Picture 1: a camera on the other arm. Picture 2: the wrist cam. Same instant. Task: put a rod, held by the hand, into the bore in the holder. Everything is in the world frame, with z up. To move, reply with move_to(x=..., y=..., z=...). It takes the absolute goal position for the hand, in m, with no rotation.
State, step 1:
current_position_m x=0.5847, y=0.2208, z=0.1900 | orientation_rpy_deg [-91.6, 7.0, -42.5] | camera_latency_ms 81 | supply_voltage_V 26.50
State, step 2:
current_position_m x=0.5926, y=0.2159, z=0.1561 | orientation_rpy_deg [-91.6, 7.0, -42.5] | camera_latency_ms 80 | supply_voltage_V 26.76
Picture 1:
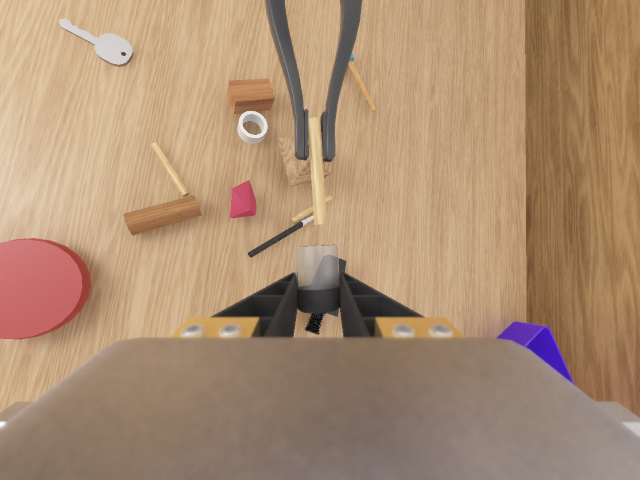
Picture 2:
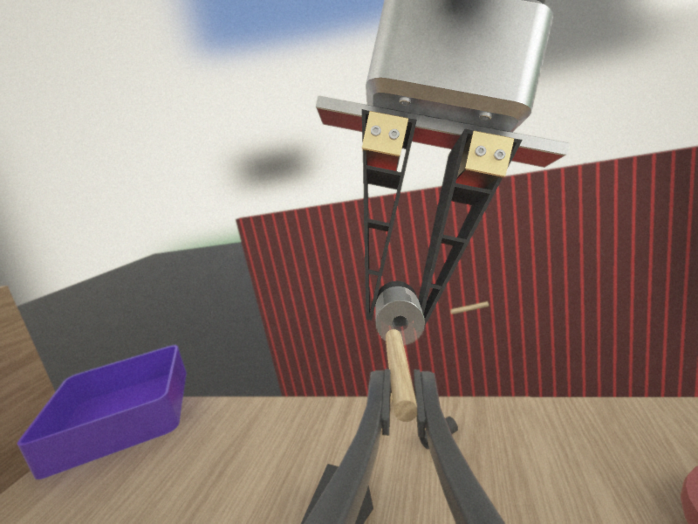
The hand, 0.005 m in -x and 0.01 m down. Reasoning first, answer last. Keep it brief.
Now at x=0.5926, y=0.2159, z=0.1561
Move by x=-0.0050, y=0.0000, z=-0.0100
x: 0.5926 - 0.0050 = 0.5876
y: 0.2159 + 0.0000 = 0.2159
z: 0.1561 - 0.0100 = 0.1461
So: move_to(x=0.5876, y=0.2159, z=0.1461)
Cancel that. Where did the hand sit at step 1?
x=0.5847, y=0.2208, z=0.1900
